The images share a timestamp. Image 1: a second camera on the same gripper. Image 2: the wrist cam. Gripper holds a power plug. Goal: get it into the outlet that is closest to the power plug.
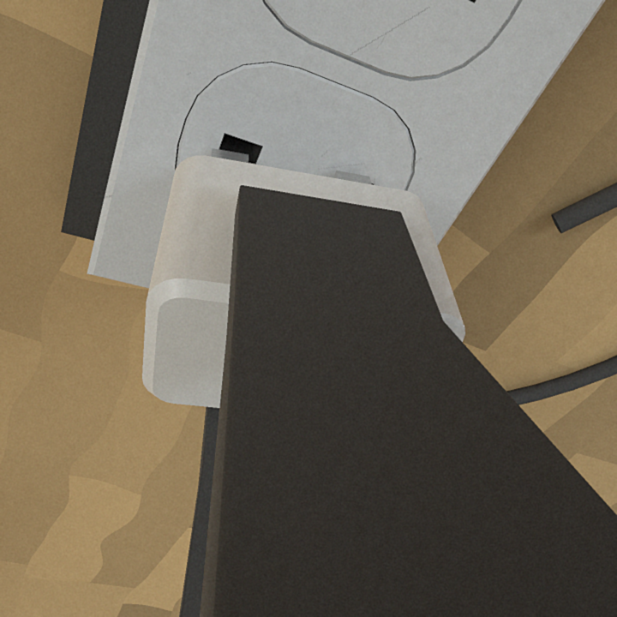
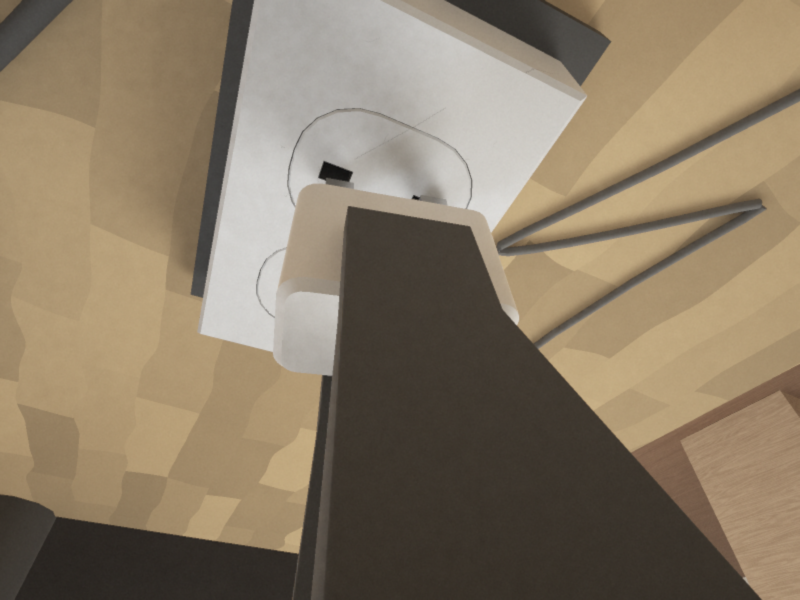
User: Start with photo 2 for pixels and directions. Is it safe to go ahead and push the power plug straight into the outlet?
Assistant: No. Tilt the power plug's tail end 3° left, pivoting on its leading end. Roll it 10° clockwise, as seen from its tail end. Move the power plug 1.4 mm left. Then push it straight in.
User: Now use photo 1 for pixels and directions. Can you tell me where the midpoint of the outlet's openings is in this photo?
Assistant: x=297, y=170
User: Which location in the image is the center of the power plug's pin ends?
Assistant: x=290, y=171
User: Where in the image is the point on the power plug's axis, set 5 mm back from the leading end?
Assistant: x=291, y=186
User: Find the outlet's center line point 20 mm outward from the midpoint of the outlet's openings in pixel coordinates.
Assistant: x=308, y=235
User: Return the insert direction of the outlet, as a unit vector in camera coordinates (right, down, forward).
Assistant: [-0.10, -0.67, 0.73]
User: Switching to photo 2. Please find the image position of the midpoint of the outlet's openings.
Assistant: x=380, y=191
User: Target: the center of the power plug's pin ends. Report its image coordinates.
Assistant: x=386, y=195
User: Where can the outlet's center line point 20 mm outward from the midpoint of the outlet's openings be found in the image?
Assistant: x=377, y=243
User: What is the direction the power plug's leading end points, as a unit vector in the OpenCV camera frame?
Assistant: [-0.05, -0.69, 0.72]
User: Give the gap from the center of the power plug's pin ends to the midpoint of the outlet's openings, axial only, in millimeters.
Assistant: 0.8 mm
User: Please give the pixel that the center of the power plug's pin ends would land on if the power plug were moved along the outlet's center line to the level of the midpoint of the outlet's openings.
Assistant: x=386, y=193
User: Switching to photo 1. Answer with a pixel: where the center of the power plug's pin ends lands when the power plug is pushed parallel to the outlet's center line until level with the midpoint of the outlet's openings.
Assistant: x=290, y=168
